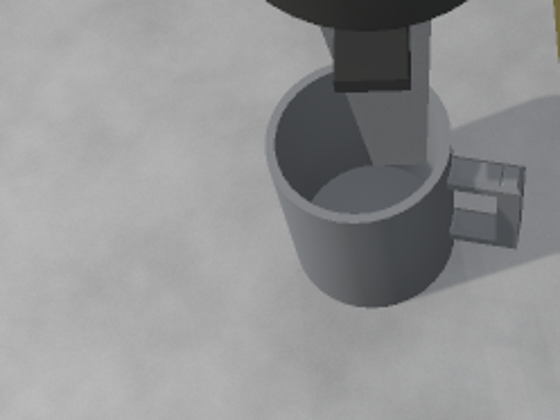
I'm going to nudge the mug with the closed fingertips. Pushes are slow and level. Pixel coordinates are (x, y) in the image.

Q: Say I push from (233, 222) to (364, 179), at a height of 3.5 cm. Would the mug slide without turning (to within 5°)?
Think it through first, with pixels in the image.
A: In the image, it goes mostly right.
The center of mass is at (384, 197).
The push's line passes above the center of mass.
Pushing right, above the center of mass, turns it clockwise.
Answer: No.
